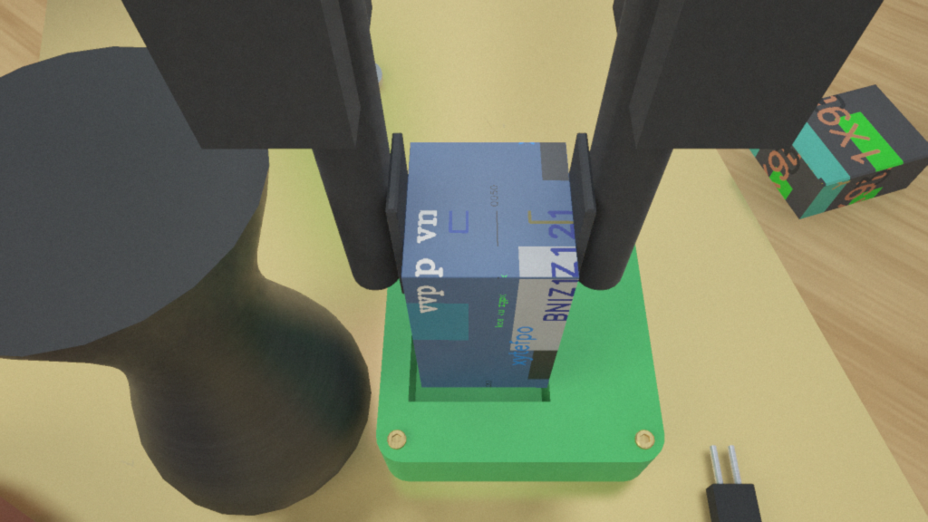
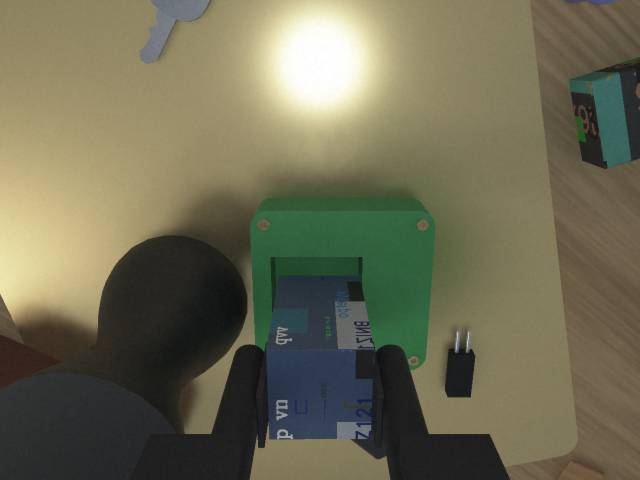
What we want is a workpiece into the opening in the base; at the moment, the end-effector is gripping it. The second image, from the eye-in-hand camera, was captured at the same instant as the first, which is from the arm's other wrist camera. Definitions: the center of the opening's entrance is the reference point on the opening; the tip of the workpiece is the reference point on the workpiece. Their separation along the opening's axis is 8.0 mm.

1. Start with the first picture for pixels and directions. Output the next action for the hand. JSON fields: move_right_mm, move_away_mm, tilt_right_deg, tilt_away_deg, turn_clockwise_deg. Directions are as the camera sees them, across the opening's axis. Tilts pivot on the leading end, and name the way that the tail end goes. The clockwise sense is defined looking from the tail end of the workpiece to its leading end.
{"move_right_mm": -1.3, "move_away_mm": 1.8, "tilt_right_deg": 0, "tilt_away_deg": 0, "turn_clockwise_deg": 0}
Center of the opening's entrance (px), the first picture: (478,336)
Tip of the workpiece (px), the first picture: (483,330)
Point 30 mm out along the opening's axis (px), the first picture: (479,283)
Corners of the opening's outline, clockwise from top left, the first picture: (414,278), (542,278), (550,401), (408,401)
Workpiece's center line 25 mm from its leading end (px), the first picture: (485,284)
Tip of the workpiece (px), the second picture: (319,311)
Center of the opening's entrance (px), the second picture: (316,299)
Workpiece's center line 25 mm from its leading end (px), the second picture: (319,343)
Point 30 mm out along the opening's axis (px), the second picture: (316,334)
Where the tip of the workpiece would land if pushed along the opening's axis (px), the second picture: (319,303)
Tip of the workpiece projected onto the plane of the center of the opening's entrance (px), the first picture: (483,343)

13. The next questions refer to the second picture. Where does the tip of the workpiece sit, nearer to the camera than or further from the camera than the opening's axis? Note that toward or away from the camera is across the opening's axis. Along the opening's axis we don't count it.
Further
